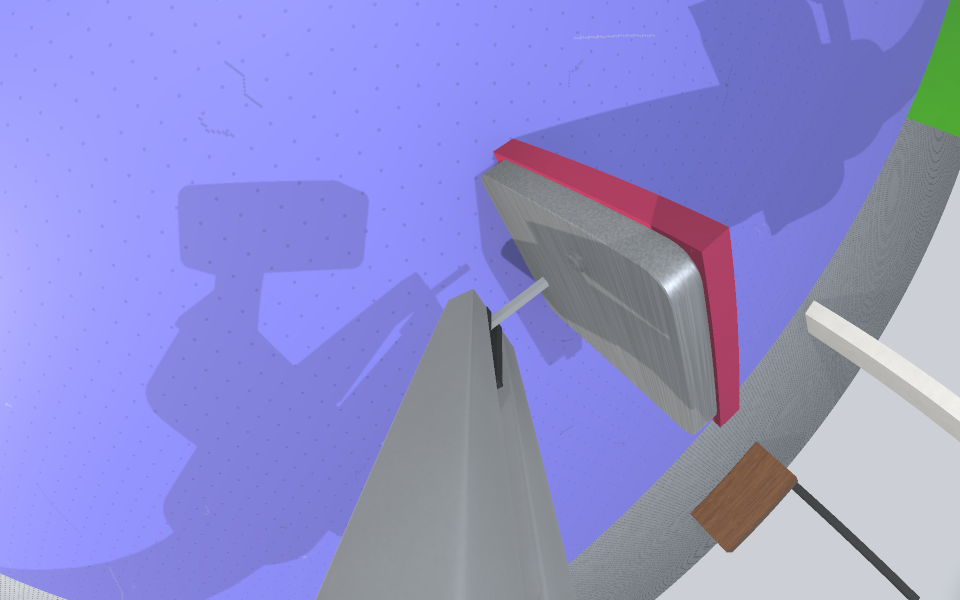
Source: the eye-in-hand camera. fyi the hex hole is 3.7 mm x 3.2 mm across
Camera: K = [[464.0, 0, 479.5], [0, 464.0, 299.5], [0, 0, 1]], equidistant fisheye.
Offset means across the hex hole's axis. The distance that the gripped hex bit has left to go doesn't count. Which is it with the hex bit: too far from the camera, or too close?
Too close to the camera, 3 mm.
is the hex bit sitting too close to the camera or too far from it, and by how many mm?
too close to the camera, 3 mm
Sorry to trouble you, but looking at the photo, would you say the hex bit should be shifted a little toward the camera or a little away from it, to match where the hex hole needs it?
away
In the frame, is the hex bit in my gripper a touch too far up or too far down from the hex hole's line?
up
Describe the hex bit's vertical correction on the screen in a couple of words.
Move it down
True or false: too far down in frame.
False
